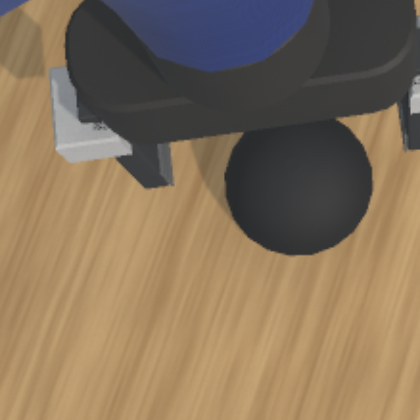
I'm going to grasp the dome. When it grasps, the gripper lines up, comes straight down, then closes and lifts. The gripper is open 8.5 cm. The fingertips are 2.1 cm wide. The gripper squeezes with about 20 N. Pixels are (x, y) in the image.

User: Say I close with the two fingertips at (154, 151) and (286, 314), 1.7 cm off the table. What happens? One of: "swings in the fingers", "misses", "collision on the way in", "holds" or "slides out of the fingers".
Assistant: misses
